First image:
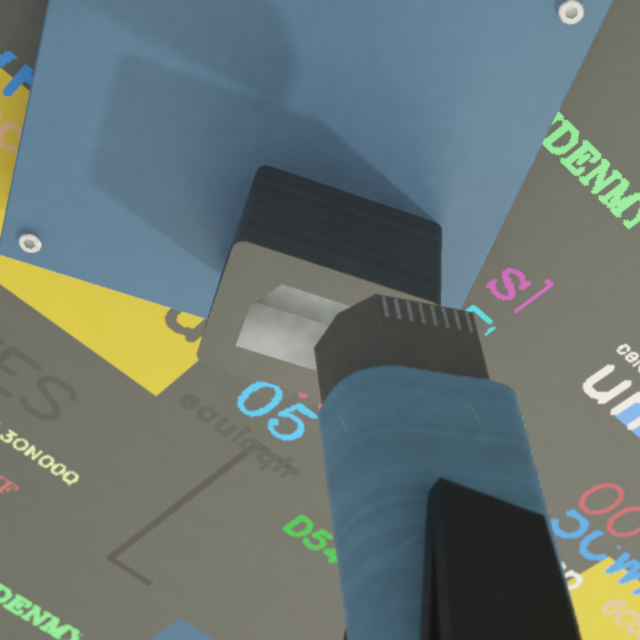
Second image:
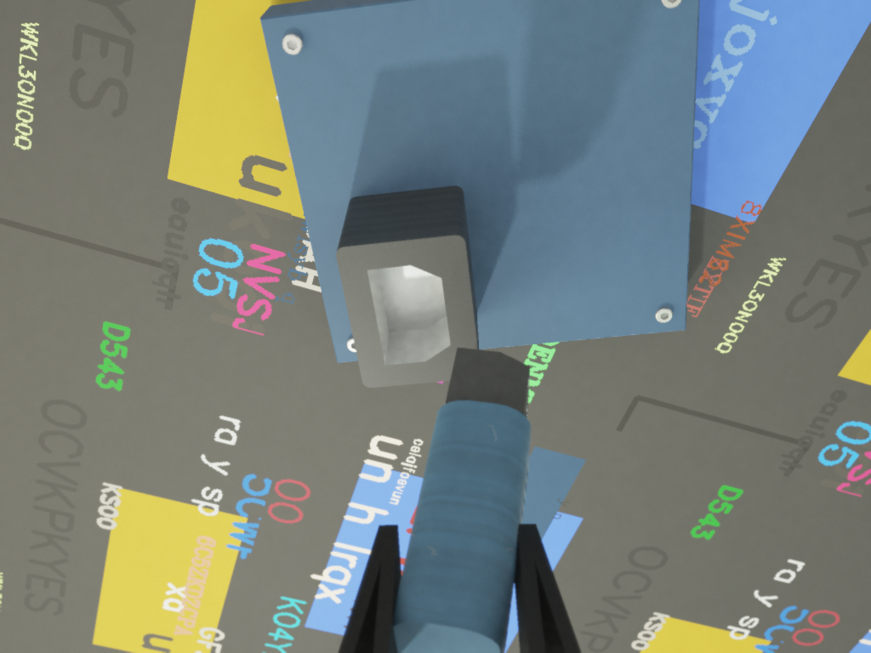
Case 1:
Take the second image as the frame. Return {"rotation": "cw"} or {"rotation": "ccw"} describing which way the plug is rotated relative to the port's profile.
{"rotation": "cw"}
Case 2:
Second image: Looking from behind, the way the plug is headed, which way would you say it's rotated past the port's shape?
Clockwise.
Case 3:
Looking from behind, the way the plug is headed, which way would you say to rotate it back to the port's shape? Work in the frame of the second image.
Counterclockwise.
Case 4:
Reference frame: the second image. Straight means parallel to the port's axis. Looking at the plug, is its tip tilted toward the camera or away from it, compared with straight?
toward
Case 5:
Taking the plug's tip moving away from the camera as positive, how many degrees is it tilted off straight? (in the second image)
-18°
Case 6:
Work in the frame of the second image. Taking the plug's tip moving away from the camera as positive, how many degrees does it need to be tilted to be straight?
18°
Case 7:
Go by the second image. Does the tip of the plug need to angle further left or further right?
Further left
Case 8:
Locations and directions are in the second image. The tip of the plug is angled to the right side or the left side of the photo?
It is angled to the right side.
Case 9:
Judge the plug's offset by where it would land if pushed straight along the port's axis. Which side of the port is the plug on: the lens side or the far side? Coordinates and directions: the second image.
the far side
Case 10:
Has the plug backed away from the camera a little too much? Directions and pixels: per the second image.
Yes
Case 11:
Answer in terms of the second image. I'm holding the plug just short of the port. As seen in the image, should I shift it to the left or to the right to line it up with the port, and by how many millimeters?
To the left, 16 mm
